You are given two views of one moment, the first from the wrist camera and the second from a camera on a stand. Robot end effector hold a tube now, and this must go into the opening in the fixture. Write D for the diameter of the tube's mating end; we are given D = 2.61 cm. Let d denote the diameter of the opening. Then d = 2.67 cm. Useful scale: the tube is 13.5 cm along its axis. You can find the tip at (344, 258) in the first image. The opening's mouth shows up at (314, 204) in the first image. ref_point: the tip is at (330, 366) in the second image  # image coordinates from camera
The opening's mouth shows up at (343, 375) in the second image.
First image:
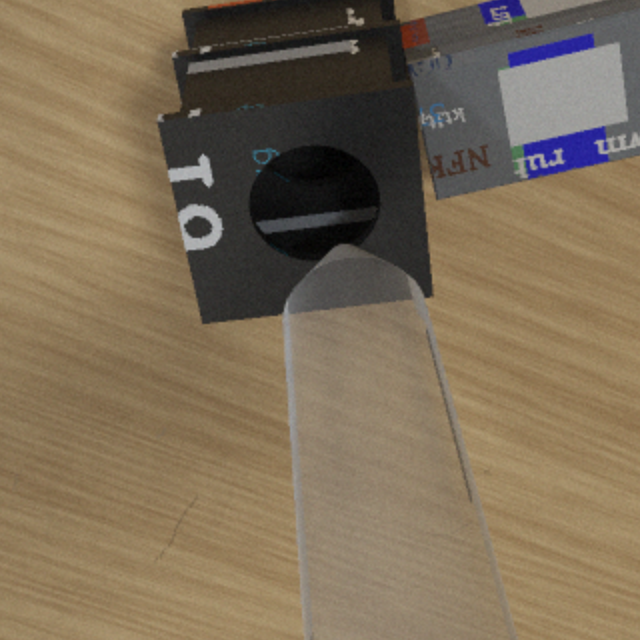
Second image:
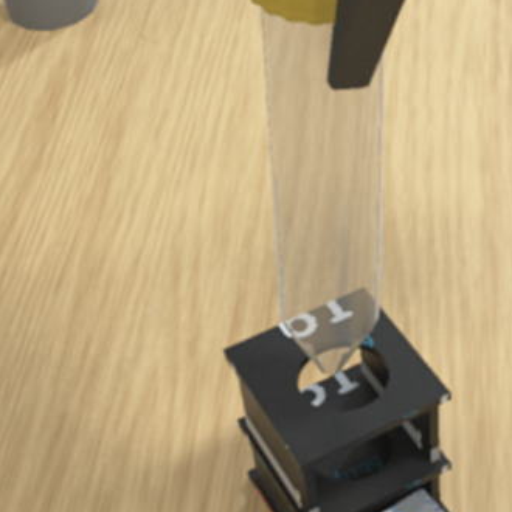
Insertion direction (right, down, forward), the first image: [0.03, -0.55, 0.84]
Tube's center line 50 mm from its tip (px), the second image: (328, 237)
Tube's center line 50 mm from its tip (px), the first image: (369, 407)
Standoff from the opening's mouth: 13 mm
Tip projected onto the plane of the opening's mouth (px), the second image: (333, 395)
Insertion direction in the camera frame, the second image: [0.05, 0.71, 0.71]
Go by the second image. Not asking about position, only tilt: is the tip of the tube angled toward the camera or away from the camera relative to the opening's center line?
Away
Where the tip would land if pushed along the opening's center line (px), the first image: (342, 227)
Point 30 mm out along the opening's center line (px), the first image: (316, 284)
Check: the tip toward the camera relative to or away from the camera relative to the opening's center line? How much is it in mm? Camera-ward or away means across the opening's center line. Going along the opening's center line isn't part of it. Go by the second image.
Toward, 7 mm
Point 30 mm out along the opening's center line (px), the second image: (336, 303)
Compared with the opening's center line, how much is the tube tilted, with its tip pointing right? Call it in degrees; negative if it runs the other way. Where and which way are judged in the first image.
-3
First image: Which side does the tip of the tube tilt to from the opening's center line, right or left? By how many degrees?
Left, 3°
